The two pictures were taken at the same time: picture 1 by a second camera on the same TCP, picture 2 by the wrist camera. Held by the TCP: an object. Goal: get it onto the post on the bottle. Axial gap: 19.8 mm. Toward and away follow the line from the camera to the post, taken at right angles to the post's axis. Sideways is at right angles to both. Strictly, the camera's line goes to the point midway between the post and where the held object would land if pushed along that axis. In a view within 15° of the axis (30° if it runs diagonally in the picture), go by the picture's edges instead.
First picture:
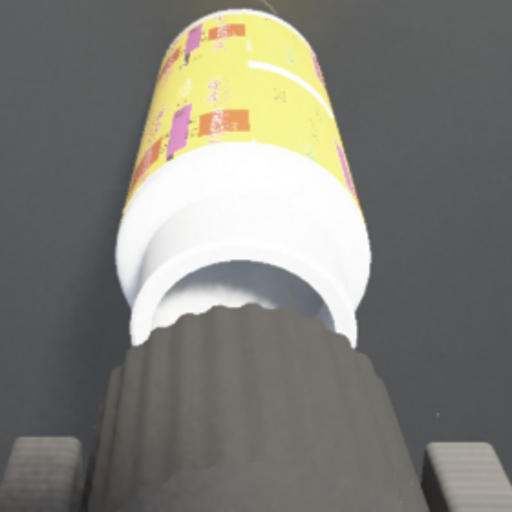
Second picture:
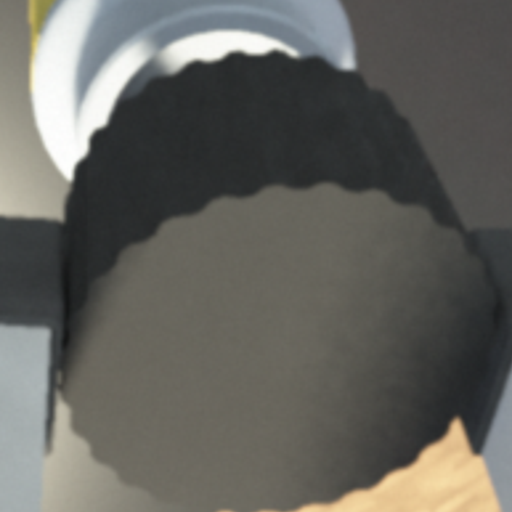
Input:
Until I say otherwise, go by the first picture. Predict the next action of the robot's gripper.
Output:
Tilt the object's back end 3 degrees to the left and 5 degrees away from the viewer, pivoting on its leading end. Then push it straight on.
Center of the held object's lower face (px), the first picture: [243, 432]
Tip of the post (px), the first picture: [242, 338]
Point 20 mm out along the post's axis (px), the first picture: [243, 433]
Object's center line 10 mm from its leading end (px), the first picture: [248, 488]
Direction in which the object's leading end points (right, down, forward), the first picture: [0.02, -0.28, 0.96]
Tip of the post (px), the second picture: [220, 142]
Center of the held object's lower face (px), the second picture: [248, 213]
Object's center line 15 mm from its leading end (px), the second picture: [265, 291]
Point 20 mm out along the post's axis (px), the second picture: [248, 214]
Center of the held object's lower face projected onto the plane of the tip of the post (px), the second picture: [220, 142]
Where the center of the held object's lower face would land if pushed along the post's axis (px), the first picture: [242, 338]
